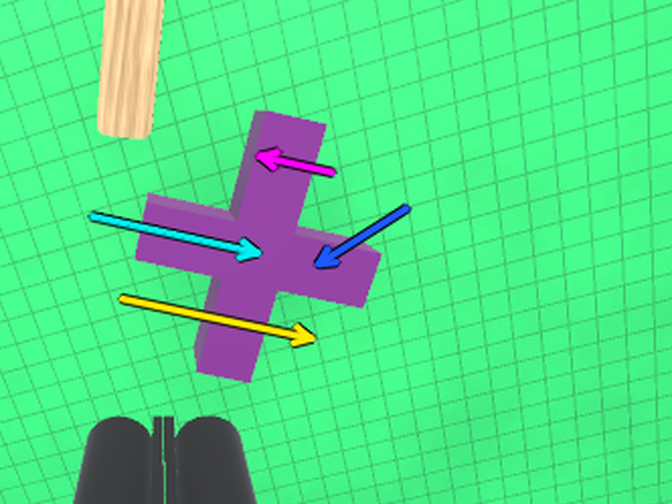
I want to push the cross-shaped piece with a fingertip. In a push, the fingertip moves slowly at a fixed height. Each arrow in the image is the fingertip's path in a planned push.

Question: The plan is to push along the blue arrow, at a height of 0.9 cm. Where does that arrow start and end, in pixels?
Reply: From (406, 208) to (318, 264)

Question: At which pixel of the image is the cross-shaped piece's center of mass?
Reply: (252, 248)

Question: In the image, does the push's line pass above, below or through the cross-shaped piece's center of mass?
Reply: Below it

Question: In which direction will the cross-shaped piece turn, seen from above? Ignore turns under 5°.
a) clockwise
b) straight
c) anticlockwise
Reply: a
